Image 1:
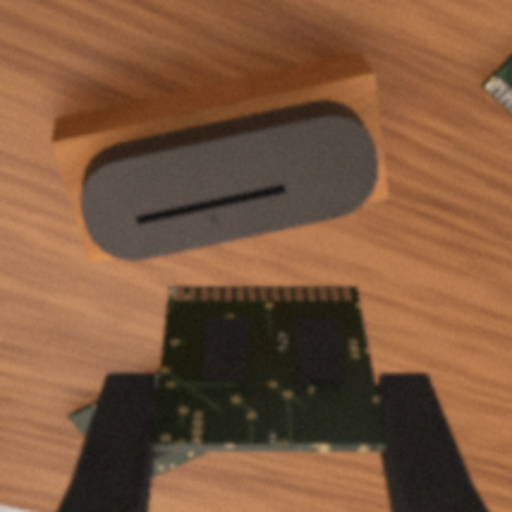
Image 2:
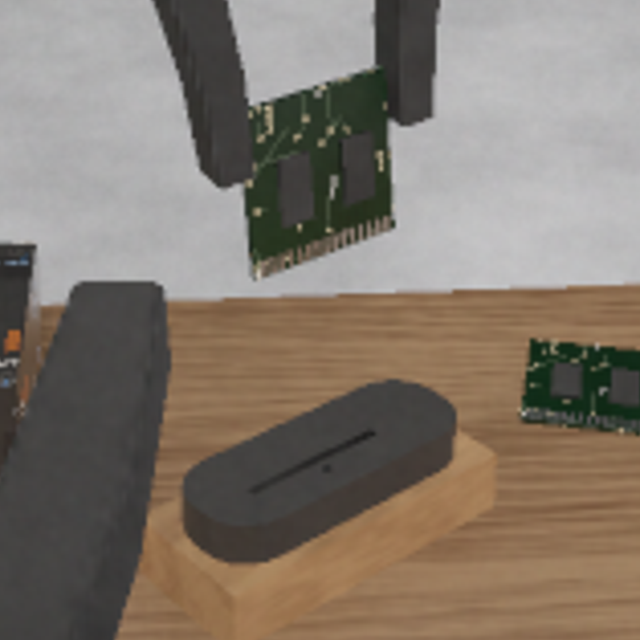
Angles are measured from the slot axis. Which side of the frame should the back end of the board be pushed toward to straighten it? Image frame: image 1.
Right
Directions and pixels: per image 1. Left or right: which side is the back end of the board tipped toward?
Left
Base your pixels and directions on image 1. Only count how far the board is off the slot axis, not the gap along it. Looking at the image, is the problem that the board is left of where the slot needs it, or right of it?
It's right of it.
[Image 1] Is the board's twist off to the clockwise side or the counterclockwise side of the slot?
clockwise
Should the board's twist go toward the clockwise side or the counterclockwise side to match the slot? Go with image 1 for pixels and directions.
counterclockwise
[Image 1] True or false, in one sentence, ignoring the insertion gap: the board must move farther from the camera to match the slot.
True, it must move farther from the camera.
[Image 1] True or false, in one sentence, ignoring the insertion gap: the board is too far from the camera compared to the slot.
False, it is not too far from the camera.
